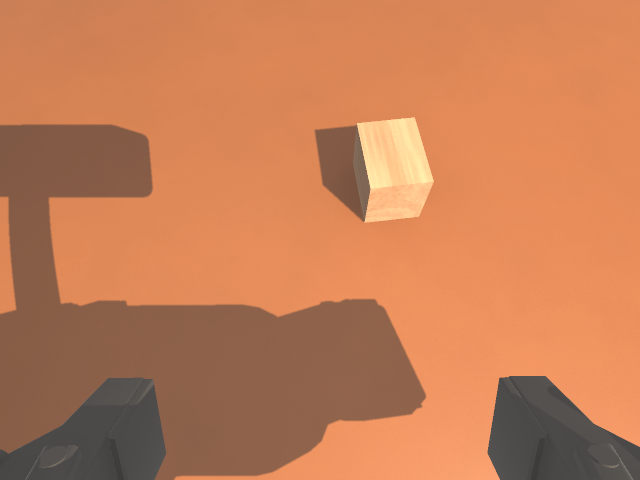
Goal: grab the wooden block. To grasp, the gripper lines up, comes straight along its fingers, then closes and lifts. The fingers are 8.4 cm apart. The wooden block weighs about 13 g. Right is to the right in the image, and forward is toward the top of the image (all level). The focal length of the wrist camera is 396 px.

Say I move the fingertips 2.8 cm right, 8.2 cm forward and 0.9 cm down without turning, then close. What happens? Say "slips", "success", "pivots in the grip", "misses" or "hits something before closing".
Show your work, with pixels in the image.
Open fingertips: [285, 170] and [516, 168]
Their height above the table: 3.4 cm
Way in: clear.
Between the pads: nothing. They close 0.2 cm short of it.
Answer: misses
